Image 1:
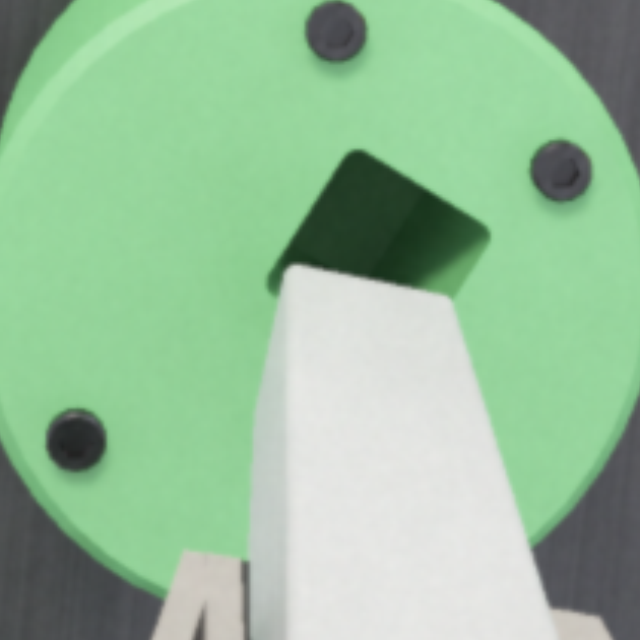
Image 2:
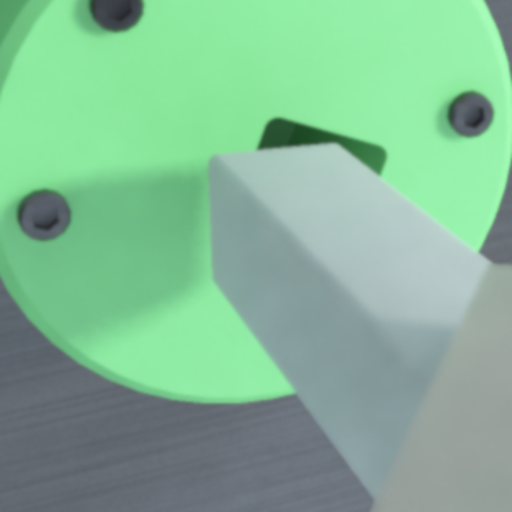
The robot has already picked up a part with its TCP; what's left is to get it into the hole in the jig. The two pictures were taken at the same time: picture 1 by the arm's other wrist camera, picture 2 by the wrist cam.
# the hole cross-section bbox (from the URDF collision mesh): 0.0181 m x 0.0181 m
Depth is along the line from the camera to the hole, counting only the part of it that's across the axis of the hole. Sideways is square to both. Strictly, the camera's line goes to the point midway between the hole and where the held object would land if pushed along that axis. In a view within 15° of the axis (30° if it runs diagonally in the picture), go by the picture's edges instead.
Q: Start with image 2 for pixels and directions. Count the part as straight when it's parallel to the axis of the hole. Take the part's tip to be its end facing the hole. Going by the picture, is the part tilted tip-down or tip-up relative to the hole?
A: tip-down
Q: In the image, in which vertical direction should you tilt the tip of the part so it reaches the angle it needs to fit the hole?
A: Up
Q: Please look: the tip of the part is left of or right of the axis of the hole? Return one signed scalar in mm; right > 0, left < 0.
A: -8
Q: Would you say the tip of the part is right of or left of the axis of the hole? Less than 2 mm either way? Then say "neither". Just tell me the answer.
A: left
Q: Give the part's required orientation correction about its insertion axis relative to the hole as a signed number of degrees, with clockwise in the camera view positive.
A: 21°
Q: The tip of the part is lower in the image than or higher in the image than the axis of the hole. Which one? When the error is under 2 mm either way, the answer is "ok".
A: higher
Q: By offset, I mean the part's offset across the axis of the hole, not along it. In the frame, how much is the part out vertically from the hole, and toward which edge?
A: 3 mm, toward the top edge
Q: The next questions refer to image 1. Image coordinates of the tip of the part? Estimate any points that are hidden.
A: (352, 359)
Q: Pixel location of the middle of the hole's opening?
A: (378, 260)
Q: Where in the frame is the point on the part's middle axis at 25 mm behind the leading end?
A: (362, 443)
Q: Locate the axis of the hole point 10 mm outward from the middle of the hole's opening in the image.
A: (392, 285)
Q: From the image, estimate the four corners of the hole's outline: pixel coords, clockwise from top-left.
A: (352, 142), (497, 231), (404, 375), (259, 288)
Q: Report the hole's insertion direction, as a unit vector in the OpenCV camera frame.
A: [-0.06, -0.11, 0.99]
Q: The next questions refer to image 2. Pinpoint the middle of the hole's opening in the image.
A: (308, 193)
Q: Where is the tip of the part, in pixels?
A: (275, 212)
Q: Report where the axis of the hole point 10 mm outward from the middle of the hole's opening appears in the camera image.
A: (331, 220)
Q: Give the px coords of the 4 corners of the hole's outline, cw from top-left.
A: (269, 113), (391, 148), (344, 268), (222, 239)
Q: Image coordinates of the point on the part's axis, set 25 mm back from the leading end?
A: (335, 273)
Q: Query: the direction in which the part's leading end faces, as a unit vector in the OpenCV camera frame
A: [-0.41, -0.25, 0.88]
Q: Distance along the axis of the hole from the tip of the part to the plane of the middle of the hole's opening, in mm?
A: 11 mm
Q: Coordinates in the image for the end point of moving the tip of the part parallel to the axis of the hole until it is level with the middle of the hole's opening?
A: (251, 181)
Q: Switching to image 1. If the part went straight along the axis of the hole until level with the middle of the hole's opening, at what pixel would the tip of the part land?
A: (339, 326)
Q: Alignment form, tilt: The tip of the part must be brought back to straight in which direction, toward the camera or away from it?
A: The tip must be brought back 3° toward the camera.
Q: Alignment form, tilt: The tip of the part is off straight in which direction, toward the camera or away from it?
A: The tip is off straight by 3° away from the camera.
